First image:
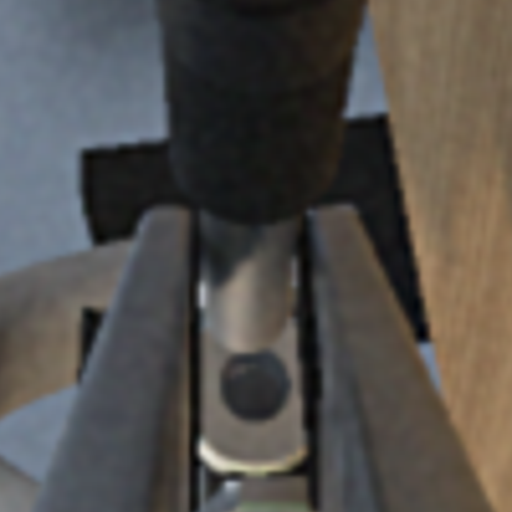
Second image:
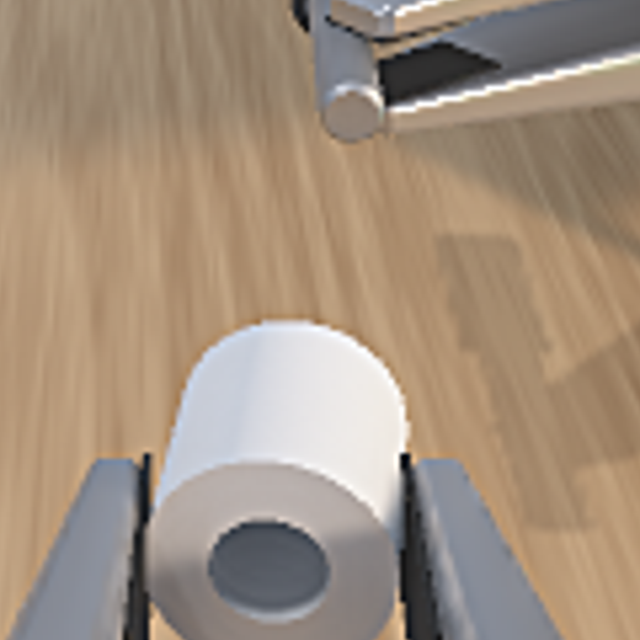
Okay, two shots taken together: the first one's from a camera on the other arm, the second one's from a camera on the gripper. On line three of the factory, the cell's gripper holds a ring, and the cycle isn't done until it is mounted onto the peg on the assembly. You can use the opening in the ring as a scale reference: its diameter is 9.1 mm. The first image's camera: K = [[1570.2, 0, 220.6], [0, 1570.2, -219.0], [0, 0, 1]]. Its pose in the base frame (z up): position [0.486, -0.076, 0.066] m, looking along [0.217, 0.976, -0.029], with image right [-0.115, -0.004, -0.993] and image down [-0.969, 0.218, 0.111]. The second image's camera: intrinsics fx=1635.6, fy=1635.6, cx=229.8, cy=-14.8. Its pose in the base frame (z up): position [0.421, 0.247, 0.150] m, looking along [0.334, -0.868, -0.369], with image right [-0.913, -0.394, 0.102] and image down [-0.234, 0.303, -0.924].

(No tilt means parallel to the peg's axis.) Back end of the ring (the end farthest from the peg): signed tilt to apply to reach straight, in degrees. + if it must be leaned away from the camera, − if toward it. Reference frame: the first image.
-7°

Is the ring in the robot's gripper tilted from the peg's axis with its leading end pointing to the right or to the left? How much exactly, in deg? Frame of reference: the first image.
1 degree right

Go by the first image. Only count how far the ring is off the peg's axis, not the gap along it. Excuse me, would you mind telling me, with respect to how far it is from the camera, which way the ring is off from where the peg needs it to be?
Too far from the camera

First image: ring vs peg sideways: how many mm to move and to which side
1.3 mm, left

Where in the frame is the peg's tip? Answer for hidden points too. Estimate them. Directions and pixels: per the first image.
(246,312)

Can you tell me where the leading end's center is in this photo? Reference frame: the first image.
(255,384)

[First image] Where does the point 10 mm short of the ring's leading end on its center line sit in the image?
(253,395)

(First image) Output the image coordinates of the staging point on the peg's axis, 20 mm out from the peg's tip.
(244,370)

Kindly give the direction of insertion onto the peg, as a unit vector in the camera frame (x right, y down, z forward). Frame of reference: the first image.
[0.00, -0.58, -0.81]

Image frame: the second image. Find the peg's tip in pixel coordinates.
(352,116)

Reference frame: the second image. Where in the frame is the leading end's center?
(293,418)

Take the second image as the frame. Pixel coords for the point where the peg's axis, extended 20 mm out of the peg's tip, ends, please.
(364,191)

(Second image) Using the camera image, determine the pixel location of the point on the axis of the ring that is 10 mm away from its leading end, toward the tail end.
(282,491)

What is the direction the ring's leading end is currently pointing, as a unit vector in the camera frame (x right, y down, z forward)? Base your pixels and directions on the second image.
[0.13, -0.33, 0.94]

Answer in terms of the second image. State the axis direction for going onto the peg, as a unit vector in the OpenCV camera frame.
[0.01, -0.33, 0.94]

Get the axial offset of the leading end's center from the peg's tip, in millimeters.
59.1

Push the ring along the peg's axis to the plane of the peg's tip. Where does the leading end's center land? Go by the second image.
(279,131)

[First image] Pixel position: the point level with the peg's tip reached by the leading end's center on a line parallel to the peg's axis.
(266,221)
